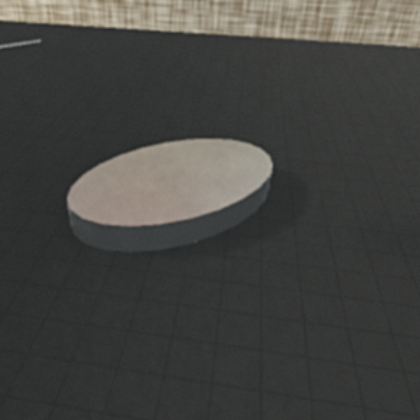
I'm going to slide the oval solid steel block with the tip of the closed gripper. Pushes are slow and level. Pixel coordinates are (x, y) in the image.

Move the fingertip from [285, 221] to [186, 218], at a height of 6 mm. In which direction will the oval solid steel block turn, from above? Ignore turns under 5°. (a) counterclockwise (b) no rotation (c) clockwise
c
